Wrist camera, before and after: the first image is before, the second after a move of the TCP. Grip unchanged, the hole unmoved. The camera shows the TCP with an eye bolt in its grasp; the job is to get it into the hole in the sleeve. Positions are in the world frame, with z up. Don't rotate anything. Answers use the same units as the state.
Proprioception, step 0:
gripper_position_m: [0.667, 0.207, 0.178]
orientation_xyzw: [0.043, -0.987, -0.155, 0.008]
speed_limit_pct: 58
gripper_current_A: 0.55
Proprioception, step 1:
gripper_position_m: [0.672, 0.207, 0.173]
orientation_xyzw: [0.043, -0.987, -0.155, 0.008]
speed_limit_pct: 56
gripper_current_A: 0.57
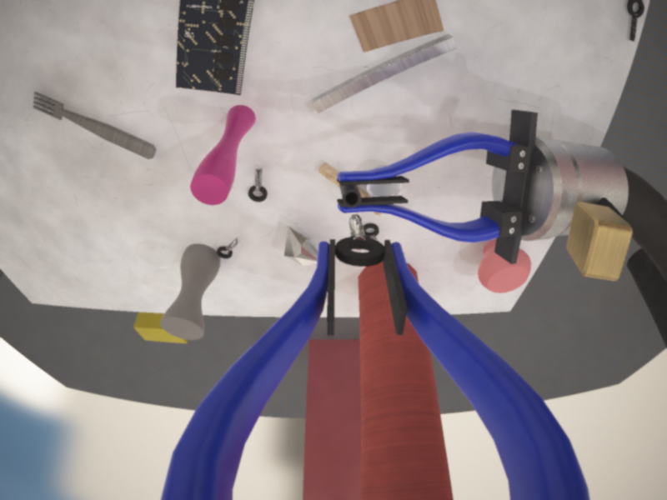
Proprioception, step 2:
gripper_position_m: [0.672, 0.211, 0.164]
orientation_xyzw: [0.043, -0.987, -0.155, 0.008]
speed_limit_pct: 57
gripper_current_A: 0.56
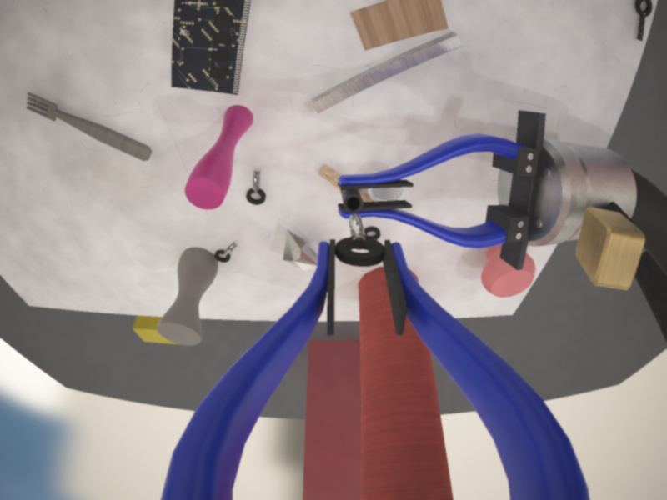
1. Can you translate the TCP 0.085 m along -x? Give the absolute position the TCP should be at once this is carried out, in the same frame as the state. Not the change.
[0.587, 0.211, 0.164]
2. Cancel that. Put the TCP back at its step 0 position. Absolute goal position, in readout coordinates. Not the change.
[0.667, 0.207, 0.178]
